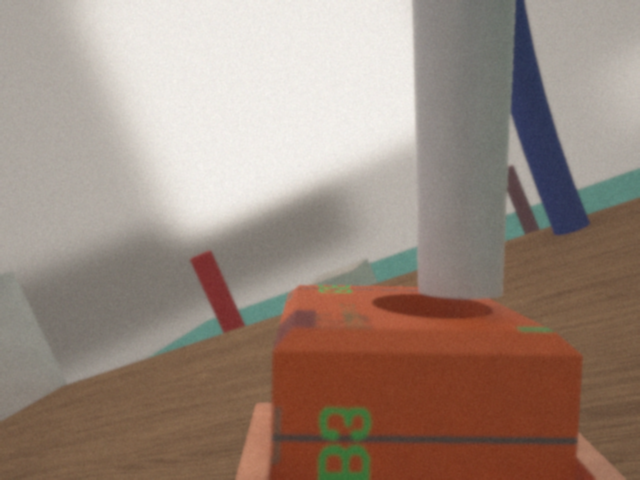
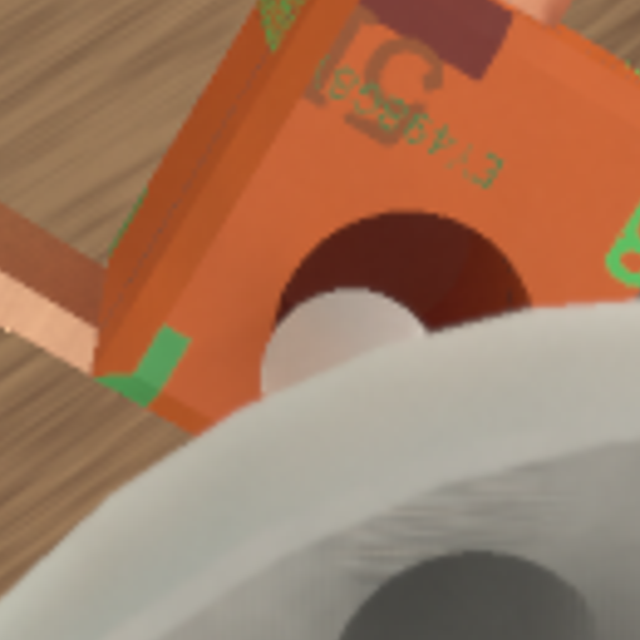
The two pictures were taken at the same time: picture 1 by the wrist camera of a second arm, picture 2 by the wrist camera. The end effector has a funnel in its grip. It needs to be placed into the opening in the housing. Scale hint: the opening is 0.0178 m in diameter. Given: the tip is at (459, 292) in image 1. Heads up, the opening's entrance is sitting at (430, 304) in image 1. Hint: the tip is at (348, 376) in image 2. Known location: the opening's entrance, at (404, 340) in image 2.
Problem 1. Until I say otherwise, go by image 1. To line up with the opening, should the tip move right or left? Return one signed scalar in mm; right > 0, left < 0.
-4
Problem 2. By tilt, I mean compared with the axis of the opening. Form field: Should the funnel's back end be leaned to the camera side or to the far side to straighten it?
The back end should be leaned 2° to the camera side.
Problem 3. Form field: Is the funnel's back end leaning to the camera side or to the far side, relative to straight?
The back end leans 2° to the far side.
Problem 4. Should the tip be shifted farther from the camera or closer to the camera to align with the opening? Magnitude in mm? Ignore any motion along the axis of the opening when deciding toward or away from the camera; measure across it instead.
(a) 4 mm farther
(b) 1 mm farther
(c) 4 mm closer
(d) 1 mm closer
b
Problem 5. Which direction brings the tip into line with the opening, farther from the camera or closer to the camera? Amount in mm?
1 mm farther
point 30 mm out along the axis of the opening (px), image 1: (438, 103)
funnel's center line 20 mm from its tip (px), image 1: (460, 154)
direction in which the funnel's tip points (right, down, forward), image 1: [0.00, 1.00, 0.03]
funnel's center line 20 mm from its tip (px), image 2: (386, 473)
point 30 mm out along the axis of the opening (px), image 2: (455, 488)
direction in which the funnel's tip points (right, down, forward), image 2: [-0.08, -0.18, 0.98]
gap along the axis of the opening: 2 mm
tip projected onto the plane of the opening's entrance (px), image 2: (346, 365)
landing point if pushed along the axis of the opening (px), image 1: (458, 308)
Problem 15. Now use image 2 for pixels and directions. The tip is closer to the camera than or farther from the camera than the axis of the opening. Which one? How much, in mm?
1 mm farther
